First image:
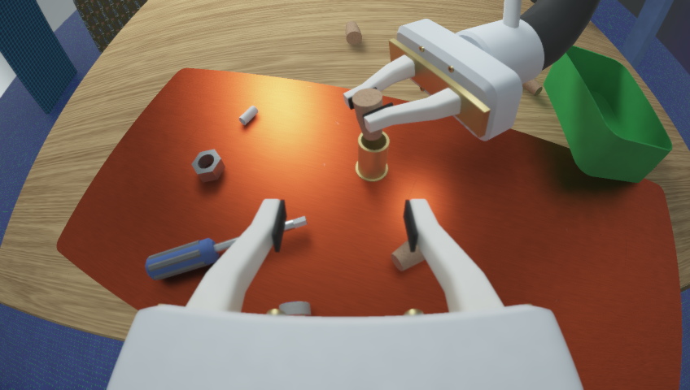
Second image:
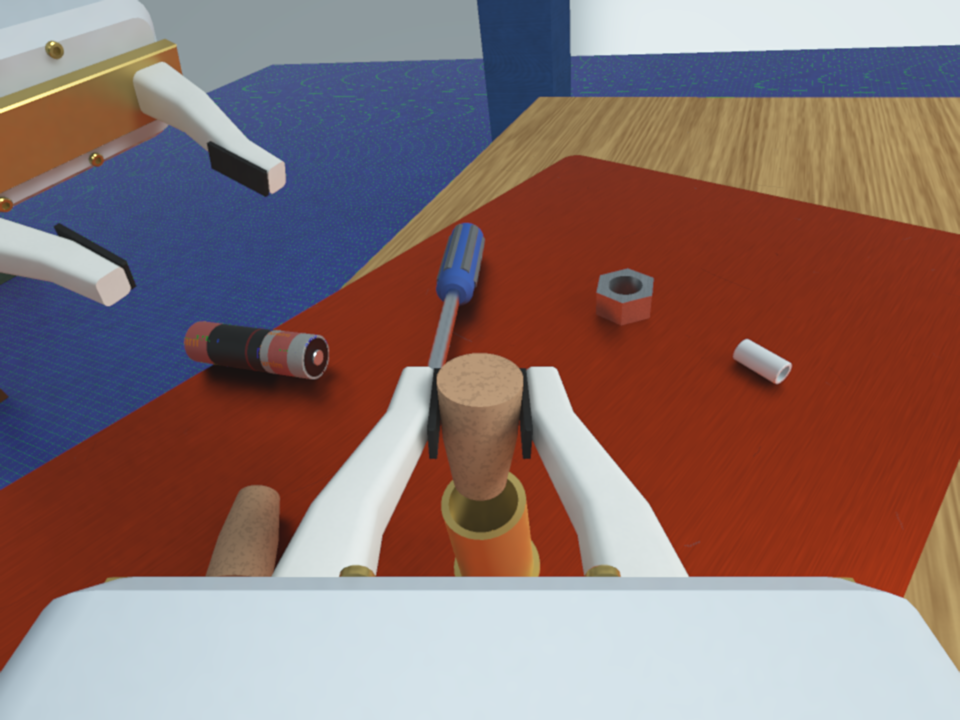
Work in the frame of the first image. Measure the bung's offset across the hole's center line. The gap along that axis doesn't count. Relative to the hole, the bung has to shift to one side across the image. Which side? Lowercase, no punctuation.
right
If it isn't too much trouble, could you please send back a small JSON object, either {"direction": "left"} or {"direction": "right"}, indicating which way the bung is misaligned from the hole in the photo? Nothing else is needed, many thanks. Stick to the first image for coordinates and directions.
{"direction": "left"}
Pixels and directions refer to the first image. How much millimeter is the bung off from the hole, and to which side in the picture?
1.3 mm to the left
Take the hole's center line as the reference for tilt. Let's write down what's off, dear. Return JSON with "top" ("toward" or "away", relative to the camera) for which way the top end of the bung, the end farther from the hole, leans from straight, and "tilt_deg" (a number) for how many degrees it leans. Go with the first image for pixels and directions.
{"top": "away", "tilt_deg": 3.2}
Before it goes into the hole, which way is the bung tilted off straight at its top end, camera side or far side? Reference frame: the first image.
Far side
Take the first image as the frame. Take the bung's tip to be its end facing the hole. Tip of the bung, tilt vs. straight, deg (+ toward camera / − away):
3.2°
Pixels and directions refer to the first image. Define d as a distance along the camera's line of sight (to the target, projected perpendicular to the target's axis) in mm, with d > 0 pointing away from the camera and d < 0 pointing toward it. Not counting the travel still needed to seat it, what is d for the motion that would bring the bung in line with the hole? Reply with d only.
0.7
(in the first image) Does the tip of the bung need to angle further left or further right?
Further left
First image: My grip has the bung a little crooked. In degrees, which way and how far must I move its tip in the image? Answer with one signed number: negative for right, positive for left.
8.4°
